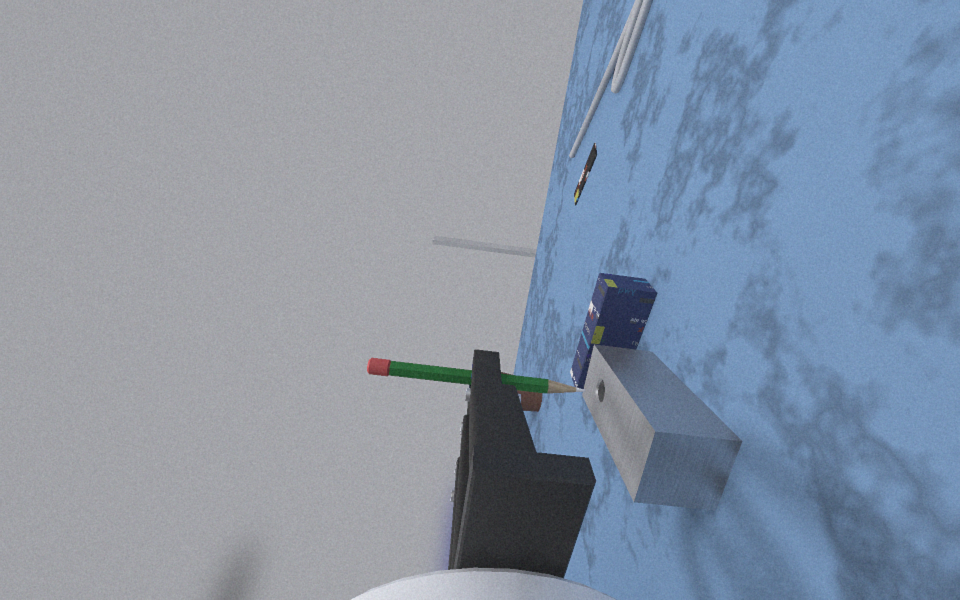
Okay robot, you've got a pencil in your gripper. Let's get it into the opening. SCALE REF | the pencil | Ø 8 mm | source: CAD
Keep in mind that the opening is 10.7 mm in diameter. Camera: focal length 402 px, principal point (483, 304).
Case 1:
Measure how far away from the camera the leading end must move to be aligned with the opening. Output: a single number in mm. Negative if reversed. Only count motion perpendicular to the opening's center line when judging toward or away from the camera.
0.9
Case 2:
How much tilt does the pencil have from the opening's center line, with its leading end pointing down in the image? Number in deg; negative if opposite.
0
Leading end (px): (585, 390)
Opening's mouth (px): (600, 391)
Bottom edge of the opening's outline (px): (599, 402)
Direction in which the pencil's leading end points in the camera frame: [0.99, 0.12, 0.05]
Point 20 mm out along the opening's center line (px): (560, 386)
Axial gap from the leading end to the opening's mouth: 7.8 mm
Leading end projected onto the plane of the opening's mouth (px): (600, 392)
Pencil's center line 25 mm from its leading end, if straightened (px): (534, 385)
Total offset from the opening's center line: 1.0 mm
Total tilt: 0°
